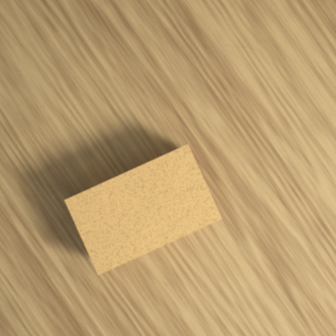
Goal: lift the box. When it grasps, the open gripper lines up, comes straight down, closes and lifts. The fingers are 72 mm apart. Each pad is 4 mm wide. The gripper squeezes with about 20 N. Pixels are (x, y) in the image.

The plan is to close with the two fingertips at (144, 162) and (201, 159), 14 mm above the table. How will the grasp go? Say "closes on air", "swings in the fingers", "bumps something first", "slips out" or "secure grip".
bumps something first
